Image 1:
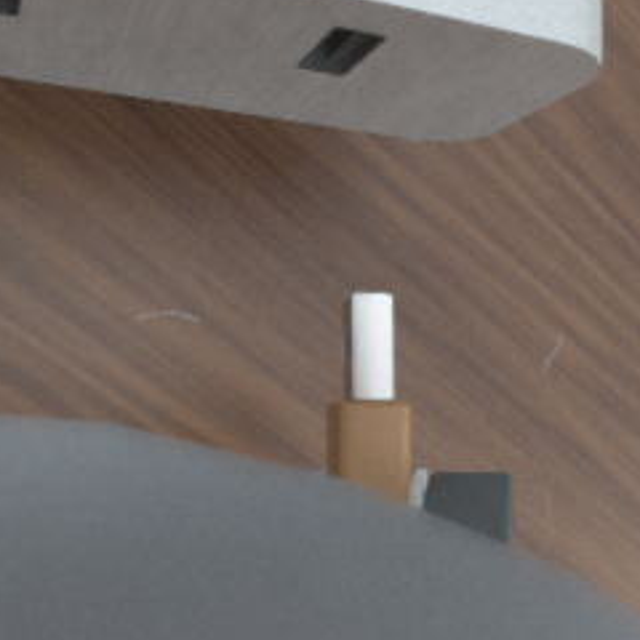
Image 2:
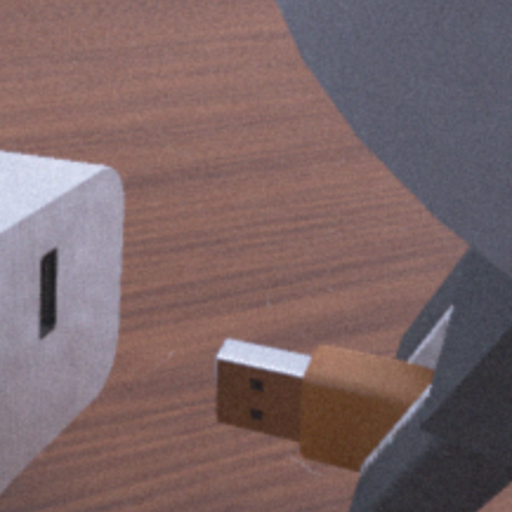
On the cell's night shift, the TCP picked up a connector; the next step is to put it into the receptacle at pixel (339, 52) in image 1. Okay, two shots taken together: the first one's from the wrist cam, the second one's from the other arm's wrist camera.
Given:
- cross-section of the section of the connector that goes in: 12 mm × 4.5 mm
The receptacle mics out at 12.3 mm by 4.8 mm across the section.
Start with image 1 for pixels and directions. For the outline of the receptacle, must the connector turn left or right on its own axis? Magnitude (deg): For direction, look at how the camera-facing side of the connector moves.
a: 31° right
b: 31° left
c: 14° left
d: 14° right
d
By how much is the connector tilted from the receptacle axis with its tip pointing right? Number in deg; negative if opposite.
0
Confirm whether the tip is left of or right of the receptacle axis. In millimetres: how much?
right, 2.7 mm
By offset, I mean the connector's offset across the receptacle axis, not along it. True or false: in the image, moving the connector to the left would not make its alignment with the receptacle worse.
True
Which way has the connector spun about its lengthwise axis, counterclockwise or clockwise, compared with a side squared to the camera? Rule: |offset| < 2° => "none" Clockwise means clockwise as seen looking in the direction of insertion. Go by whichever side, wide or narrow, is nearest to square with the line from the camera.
clockwise
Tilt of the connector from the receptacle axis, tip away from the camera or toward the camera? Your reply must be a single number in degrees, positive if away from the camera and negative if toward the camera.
0
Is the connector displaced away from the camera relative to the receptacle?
Yes
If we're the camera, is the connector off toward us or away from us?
away from us
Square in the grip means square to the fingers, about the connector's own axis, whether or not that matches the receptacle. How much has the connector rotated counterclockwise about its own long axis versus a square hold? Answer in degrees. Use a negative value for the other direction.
-17
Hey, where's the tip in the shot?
(366, 298)
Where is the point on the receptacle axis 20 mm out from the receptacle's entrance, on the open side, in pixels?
(341, 248)
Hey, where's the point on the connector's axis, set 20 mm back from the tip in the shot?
(367, 470)
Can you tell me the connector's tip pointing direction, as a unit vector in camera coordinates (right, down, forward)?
[0.00, -1.00, -0.03]
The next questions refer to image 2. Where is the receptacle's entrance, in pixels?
(48, 293)
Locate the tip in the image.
(220, 380)
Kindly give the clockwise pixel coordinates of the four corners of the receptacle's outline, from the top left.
(41, 258), (56, 248), (54, 326), (40, 338)
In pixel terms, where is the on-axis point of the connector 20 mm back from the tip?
(371, 415)
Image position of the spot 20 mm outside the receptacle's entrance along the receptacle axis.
(183, 321)
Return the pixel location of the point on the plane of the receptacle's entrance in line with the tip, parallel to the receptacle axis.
(67, 344)
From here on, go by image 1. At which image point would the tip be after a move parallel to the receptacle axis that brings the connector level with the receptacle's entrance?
(365, 93)
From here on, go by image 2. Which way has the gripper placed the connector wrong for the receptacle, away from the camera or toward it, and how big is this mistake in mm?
Away from the camera, 11.0 mm.
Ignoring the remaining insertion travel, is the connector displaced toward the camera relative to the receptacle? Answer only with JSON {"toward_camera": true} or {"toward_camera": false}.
{"toward_camera": false}
